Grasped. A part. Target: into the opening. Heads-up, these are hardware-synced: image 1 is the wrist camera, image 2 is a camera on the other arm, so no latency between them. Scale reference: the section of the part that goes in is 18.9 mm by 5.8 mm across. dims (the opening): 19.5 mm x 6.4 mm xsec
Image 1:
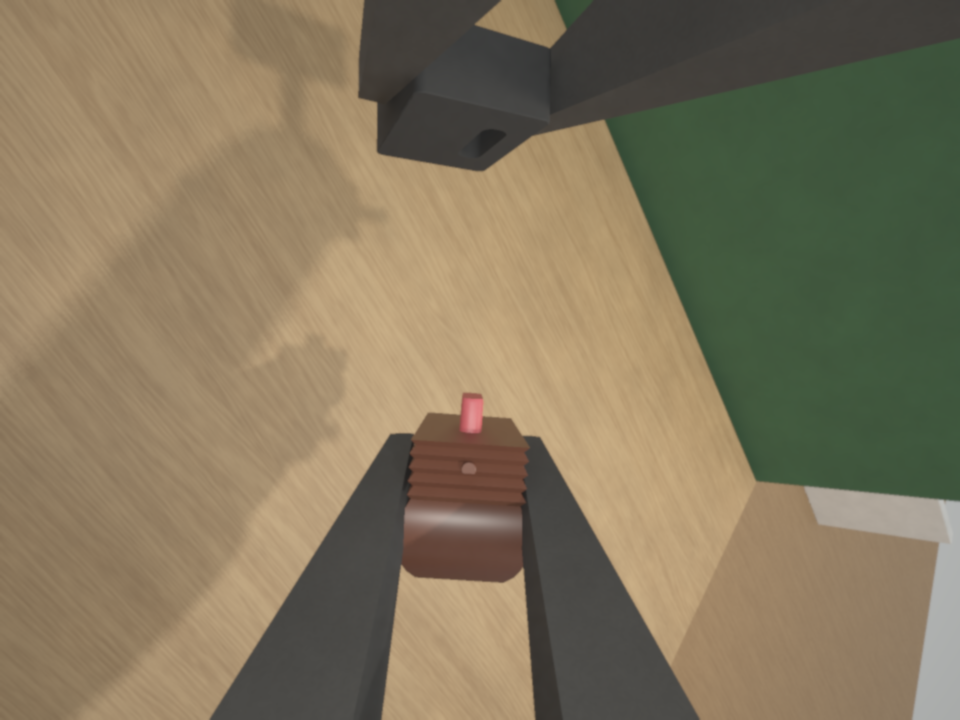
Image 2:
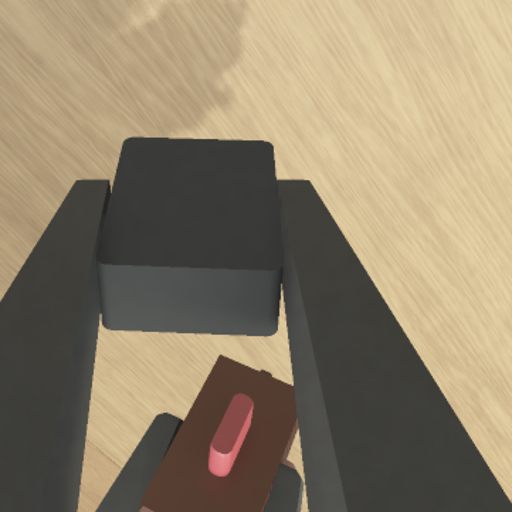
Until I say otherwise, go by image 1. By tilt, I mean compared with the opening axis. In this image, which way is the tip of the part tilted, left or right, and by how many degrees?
Right, 3.1 degrees
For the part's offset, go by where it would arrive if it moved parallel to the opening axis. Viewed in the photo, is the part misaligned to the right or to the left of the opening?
Left
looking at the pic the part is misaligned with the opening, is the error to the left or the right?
to the left
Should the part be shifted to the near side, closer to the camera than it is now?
Yes
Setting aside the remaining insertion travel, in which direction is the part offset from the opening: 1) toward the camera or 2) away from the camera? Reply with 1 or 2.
2
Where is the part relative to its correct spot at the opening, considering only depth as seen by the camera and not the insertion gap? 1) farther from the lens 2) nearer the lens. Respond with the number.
1
